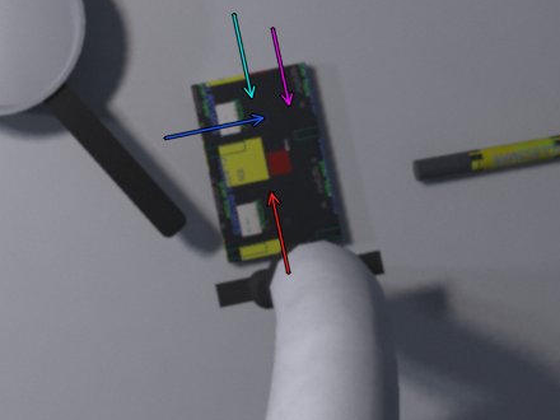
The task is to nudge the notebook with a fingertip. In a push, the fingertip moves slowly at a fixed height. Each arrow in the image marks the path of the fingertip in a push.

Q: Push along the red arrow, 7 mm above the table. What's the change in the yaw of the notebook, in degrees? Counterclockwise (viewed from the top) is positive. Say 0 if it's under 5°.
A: 0

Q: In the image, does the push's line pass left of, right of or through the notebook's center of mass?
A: Through it

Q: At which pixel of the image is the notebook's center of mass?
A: (265, 162)

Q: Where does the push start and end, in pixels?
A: From (288, 272) to (271, 193)
